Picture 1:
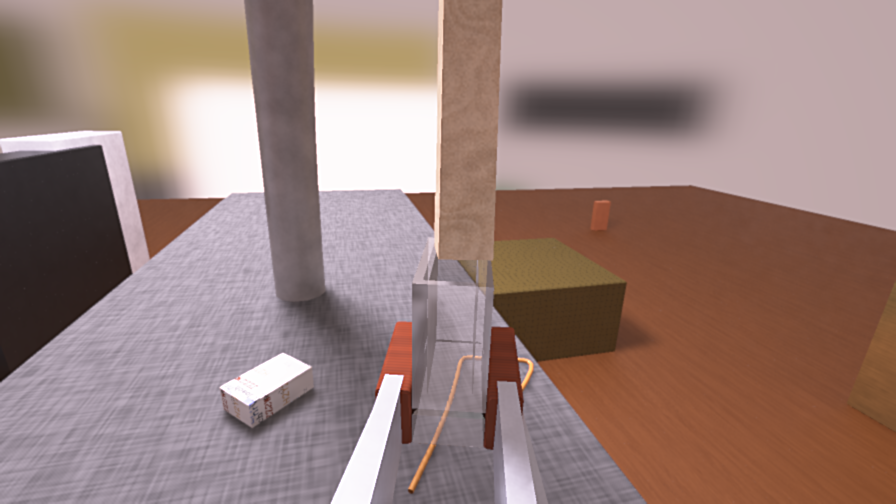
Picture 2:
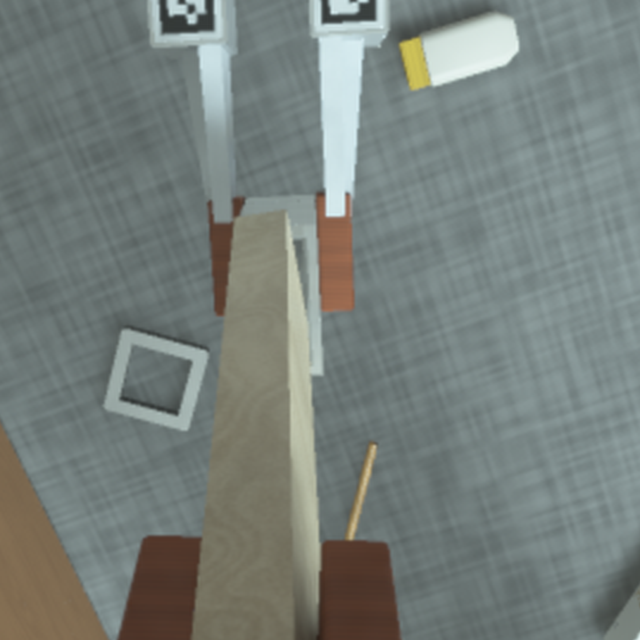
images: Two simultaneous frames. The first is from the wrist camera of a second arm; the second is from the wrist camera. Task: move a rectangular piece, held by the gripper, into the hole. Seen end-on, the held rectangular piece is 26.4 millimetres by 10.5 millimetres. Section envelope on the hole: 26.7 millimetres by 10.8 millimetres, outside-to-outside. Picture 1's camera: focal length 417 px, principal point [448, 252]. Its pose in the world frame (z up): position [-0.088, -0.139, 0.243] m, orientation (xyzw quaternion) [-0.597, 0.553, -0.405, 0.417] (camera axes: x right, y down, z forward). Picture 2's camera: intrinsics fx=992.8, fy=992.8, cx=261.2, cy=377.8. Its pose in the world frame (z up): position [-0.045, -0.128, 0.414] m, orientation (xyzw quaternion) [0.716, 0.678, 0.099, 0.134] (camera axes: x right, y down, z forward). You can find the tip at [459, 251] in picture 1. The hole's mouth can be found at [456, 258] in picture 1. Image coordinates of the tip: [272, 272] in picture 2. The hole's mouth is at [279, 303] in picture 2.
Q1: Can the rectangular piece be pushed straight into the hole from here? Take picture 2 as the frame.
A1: Not yet. Swing the rectangular piece's tail end 12 degrees toward the top of the picture, pivoting on its tip. Roll it 7 degrees clockwise, as seen from its tail end. Move the rectangular piece 1.5 mm right and 7.6 mm toward the bottom of the picture. Then push it straight in.
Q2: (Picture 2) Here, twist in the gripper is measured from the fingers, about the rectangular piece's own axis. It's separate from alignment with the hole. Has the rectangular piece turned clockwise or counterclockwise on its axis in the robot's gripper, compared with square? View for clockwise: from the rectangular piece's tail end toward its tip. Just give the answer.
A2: Counterclockwise
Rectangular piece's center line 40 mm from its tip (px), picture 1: [464, 63]
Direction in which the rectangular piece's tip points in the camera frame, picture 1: [-0.02, 0.99, 0.12]
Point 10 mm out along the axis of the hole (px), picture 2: [278, 315]
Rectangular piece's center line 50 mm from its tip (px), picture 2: [270, 402]
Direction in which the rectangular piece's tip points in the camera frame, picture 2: [0.02, -0.51, 0.86]
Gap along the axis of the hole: 4.5 mm
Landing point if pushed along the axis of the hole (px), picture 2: [273, 268]
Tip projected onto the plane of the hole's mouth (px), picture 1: [459, 270]
